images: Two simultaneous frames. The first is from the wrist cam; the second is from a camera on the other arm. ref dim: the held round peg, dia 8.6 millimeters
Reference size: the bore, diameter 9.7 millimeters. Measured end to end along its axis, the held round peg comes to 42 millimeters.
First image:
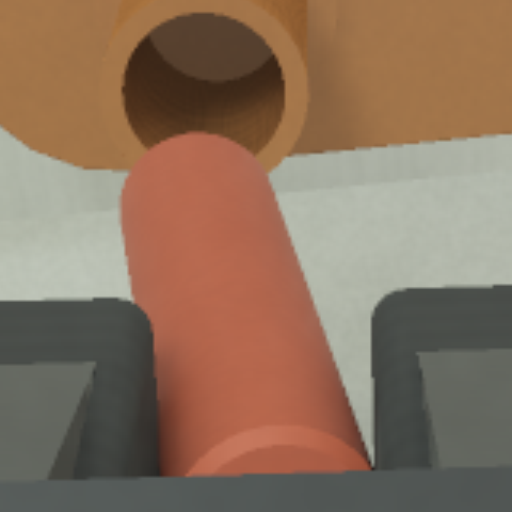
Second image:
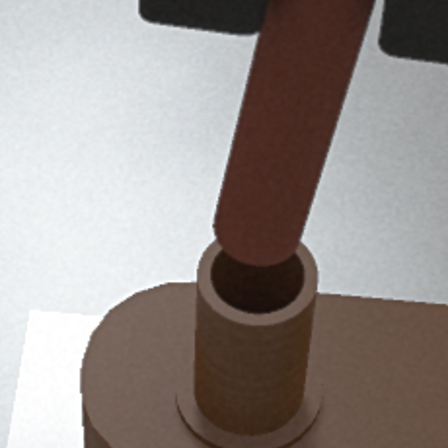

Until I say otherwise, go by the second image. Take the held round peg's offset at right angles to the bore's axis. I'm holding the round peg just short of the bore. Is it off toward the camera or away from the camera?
It's off toward the camera.

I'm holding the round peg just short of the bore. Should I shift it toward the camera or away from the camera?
I should shift it away from the camera.

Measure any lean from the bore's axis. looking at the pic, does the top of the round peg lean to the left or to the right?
right
